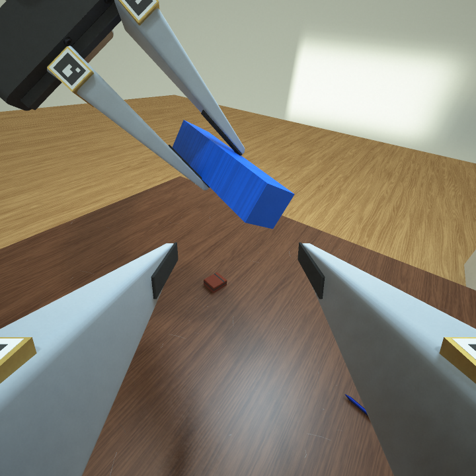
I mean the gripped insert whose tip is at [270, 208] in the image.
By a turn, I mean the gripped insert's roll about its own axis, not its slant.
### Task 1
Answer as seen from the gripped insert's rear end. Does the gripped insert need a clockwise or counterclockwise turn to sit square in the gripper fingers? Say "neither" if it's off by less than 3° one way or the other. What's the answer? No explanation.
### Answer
counterclockwise
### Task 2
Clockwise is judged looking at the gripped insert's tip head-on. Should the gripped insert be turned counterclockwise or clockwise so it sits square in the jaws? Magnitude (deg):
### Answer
clockwise, 24°
